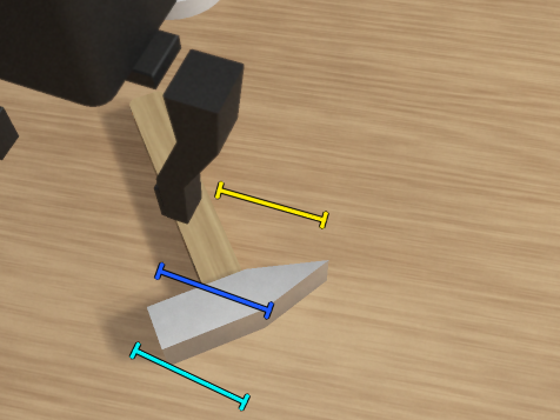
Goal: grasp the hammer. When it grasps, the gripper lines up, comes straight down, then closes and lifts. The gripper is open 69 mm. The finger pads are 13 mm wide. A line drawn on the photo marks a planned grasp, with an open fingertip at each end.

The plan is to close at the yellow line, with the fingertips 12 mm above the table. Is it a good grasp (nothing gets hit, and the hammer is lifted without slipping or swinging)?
No
